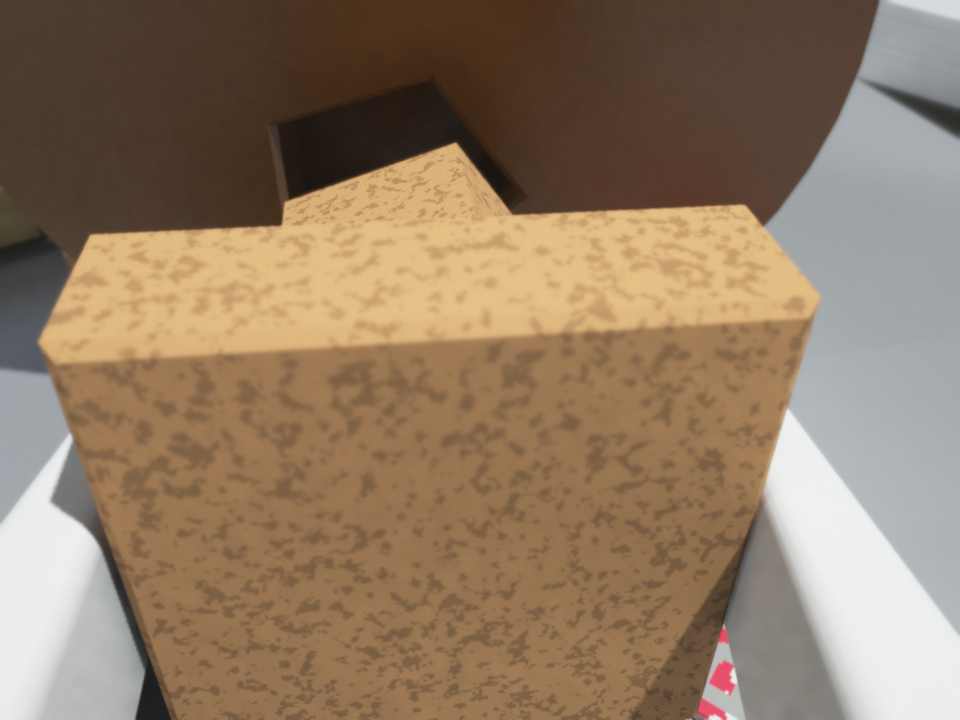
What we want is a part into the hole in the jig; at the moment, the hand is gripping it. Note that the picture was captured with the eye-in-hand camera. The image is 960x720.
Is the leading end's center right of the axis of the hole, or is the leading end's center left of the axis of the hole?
Right
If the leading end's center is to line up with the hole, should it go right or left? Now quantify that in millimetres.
Left, 3 mm
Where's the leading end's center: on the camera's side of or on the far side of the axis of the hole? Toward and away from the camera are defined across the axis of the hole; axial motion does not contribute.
Camera's side
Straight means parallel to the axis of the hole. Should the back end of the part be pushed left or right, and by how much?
Left, 4°
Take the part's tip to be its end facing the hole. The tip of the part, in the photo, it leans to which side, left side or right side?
left
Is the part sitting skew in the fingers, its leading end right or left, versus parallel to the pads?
Left
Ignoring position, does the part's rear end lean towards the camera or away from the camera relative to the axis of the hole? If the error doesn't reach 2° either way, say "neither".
Towards
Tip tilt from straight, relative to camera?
9° away from the camera.
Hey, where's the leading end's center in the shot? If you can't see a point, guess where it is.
(411, 268)
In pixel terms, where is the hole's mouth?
(391, 197)
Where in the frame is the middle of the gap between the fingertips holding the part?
(441, 387)
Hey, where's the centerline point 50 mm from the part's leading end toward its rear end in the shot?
(450, 580)
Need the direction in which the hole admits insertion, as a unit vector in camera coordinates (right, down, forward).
[-0.03, -0.71, 0.71]
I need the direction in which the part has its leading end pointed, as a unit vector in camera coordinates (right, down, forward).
[-0.12, -0.59, 0.80]
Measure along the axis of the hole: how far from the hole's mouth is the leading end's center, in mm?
17 mm
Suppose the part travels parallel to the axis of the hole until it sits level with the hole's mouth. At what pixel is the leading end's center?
(414, 195)
